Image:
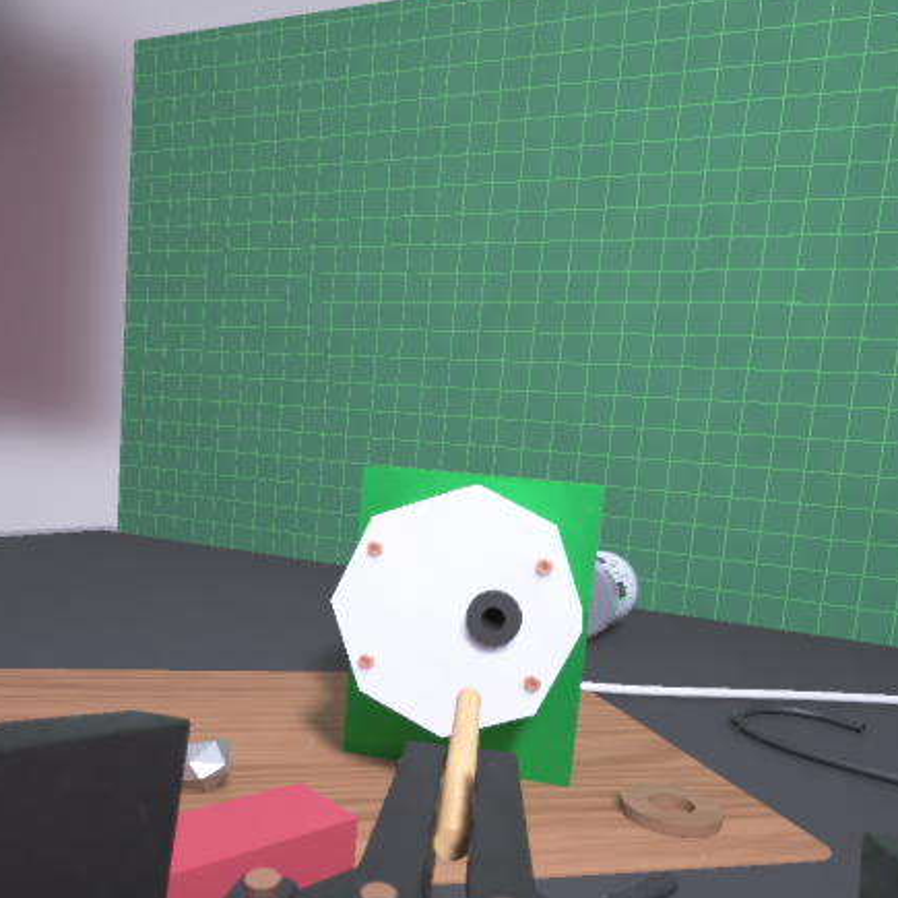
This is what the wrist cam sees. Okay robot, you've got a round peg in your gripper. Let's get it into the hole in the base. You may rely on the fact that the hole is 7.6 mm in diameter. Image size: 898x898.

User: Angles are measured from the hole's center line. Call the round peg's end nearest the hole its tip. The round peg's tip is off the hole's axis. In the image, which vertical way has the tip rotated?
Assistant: Up
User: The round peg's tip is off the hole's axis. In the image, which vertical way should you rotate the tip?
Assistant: Down
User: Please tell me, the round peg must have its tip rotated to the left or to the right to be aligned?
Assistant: To the right.
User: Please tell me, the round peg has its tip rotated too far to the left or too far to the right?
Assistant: Too far to the left.
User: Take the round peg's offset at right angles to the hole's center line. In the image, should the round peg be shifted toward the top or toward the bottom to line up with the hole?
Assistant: Toward the top
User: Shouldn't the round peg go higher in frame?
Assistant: Yes
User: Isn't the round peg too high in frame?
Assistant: No
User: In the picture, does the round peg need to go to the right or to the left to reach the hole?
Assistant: It needs to go to the right.
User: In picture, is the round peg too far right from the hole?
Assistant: No
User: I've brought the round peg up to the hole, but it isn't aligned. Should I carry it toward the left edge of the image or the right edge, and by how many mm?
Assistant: The right edge, 1 mm
